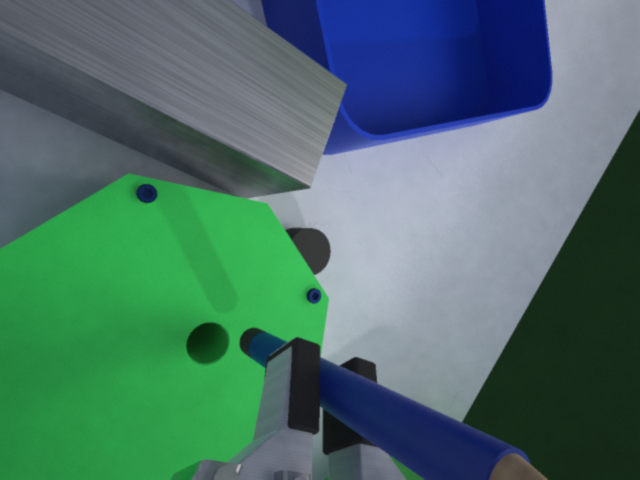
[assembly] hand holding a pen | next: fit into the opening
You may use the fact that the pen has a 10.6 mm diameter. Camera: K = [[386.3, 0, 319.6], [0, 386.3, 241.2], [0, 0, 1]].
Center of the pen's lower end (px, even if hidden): [252, 341]
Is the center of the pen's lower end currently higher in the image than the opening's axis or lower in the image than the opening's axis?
Higher
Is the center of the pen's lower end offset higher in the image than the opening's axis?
Yes
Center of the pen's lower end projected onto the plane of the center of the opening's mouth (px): [241, 333]
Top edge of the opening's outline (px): [207, 322]
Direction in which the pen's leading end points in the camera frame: [-0.48, 0.04, 0.88]
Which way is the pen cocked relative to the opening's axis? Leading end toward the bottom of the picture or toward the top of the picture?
Down
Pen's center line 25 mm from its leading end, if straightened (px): [279, 361]
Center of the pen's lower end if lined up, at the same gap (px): [216, 351]
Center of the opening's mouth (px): [207, 343]
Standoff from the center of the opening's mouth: 11.6 mm
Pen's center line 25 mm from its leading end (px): [276, 355]
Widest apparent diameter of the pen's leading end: 24 px
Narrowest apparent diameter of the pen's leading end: 21 px
